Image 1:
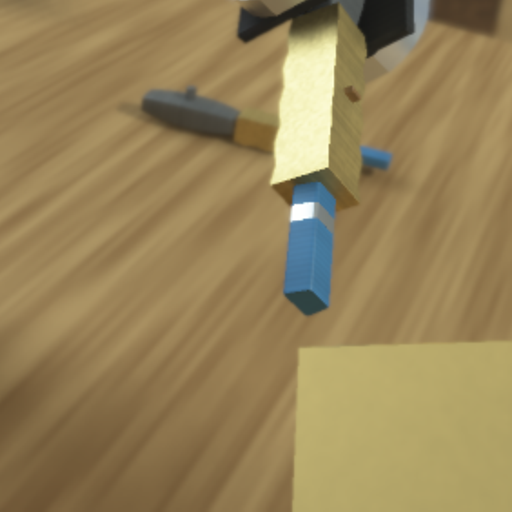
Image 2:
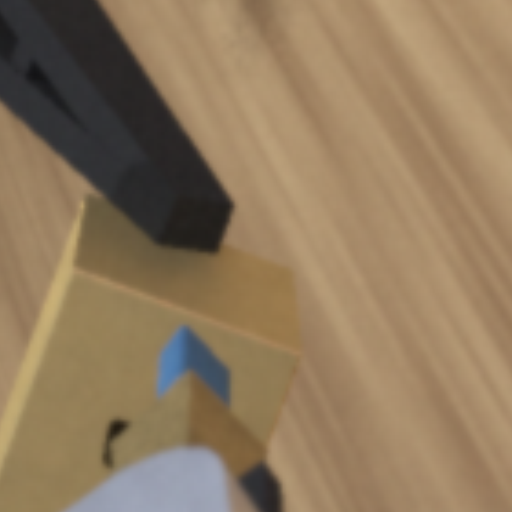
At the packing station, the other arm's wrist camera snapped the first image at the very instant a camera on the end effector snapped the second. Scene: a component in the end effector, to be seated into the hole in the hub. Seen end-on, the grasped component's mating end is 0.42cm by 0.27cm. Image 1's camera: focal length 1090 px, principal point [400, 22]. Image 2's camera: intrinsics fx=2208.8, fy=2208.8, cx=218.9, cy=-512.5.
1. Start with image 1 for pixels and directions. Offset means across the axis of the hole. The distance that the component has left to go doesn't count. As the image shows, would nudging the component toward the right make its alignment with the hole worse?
No
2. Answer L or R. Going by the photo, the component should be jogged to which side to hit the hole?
R
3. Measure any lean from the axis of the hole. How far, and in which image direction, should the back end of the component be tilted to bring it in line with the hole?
2° to the left
